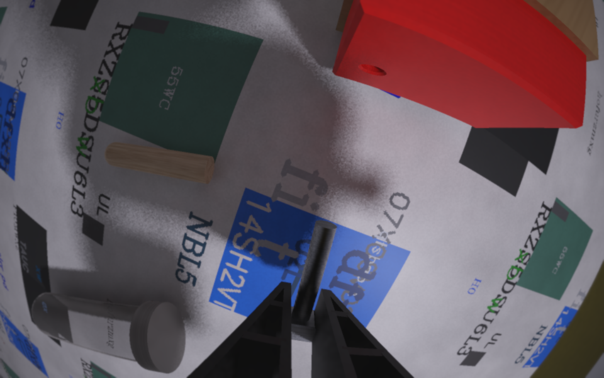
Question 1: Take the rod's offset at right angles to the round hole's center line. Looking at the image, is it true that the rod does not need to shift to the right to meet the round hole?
No
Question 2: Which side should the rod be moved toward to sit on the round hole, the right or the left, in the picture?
right
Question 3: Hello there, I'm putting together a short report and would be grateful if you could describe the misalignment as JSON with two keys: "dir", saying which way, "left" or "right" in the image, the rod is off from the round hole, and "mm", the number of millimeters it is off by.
{"dir": "left", "mm": 0.7}
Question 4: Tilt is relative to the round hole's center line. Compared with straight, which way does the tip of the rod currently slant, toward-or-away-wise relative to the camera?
Toward the camera
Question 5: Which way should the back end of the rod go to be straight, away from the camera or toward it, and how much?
Toward the camera, 2 degrees.
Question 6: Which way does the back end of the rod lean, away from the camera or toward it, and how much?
Away from the camera, 2 degrees.
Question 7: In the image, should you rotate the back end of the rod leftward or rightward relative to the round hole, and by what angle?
Leftward, 2°
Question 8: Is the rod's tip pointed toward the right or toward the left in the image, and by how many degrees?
Toward the left, 2°
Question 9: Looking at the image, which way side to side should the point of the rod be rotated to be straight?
Right
